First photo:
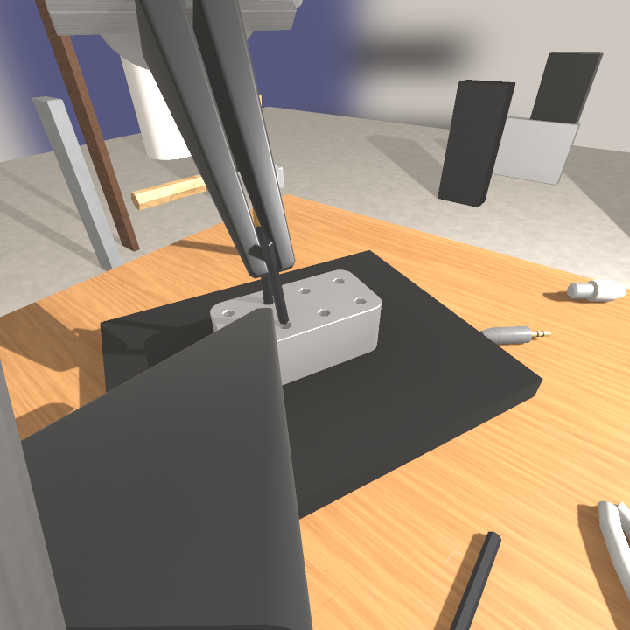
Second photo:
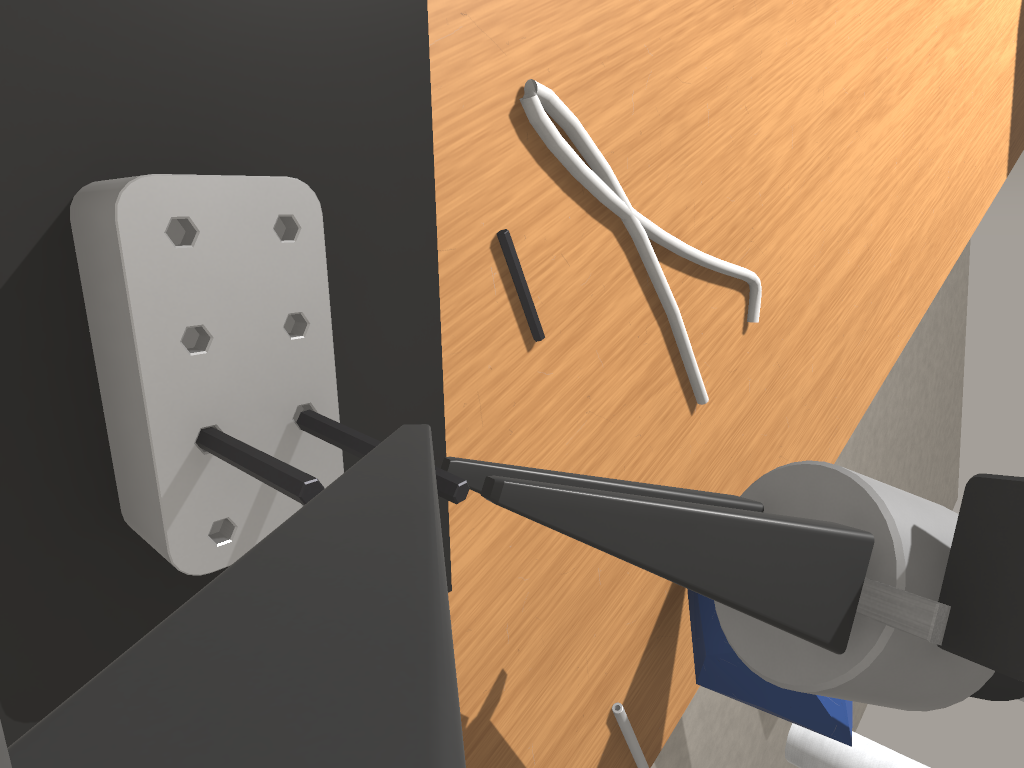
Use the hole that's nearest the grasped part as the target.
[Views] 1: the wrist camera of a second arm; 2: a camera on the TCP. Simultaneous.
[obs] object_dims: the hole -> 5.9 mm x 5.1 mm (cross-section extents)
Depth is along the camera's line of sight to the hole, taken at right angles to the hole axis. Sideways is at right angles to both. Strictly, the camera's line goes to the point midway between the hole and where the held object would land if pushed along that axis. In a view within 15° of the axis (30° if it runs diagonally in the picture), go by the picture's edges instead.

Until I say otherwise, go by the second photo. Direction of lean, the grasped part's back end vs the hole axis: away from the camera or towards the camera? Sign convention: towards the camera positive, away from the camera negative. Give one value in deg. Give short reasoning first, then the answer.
If it were straight, the grasped part would be seen about 32° from end-on
It's seen about 44° from end-on
Its back end leans 44 - 32 = 12° away from the camera, so its leading end points towards the camera
Final answer: -12
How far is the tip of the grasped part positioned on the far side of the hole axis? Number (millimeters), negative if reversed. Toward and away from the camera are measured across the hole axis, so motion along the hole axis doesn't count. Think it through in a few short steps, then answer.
The second photo: leading end at [304, 419], hole at [305, 416]
The first photo: leading end at [283, 321], hole at [285, 325]
Let g be the gap along the axis, d the offset away from the second photo's camera, and s the offset downward in the second photo
s ≈ 0.7 mm
In the second photo it looks 0.1 mm out along the axis: 0.53 g + 0.85 d = 0.1
In the first photo it looks 2.0 mm out along the axis: 0.78 g - 0.61 d + 0.12 s = 2.0
Solving: g = 1.7 mm, d = -1.0 mm
Final answer: -1.0
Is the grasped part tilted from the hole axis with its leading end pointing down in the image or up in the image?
Up
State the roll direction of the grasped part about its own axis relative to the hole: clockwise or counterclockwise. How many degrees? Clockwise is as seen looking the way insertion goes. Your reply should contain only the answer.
0°
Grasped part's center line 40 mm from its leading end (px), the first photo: [269, 256]
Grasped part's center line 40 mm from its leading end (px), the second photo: [434, 479]
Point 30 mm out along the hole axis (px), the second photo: [381, 445]
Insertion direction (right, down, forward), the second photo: [-0.71, -0.17, 0.68]
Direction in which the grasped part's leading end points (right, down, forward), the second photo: [-0.80, -0.28, 0.53]
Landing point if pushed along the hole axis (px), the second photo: [300, 417]
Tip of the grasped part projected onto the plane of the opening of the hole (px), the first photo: [284, 323]
